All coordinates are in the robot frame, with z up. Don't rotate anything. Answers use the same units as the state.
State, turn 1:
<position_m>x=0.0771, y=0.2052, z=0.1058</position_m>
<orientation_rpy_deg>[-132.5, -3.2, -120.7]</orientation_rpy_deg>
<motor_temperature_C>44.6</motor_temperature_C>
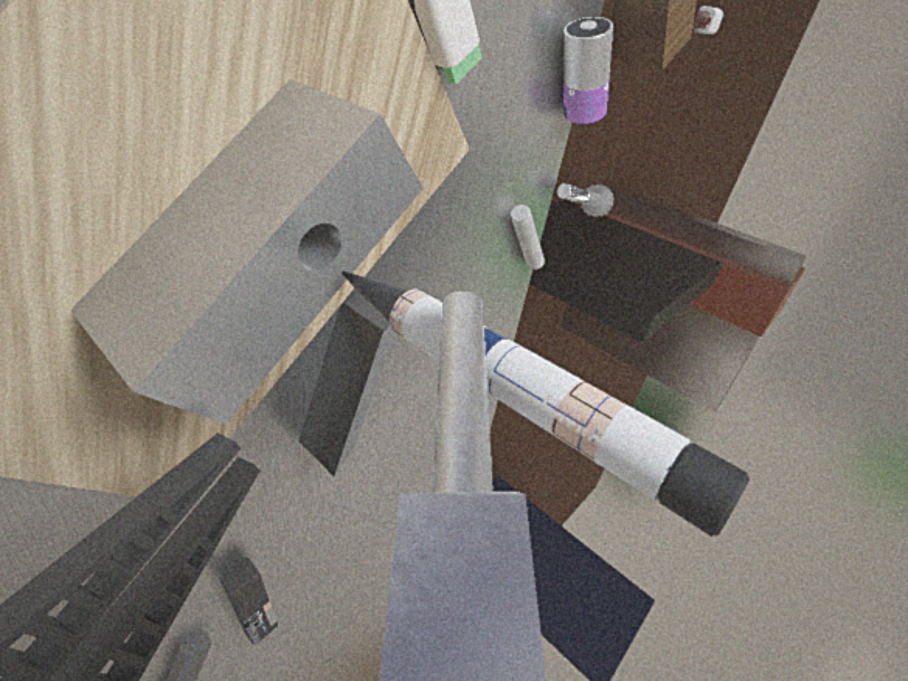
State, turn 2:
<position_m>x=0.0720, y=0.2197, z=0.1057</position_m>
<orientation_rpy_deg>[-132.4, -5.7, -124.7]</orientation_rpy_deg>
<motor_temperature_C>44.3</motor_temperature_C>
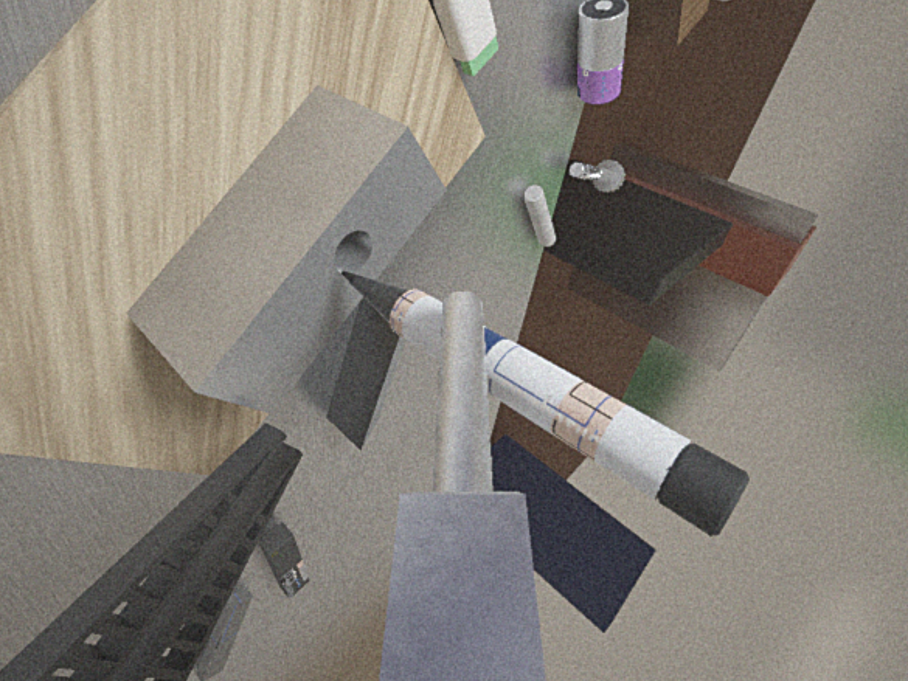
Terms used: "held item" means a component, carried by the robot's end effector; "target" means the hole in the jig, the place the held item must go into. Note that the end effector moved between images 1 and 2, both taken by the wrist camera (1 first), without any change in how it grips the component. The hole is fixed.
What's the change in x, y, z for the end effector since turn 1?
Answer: x=-0.0051, y=0.0145, z=-0.0001

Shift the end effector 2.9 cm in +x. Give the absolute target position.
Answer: x=0.1010, y=0.2197, z=0.1057
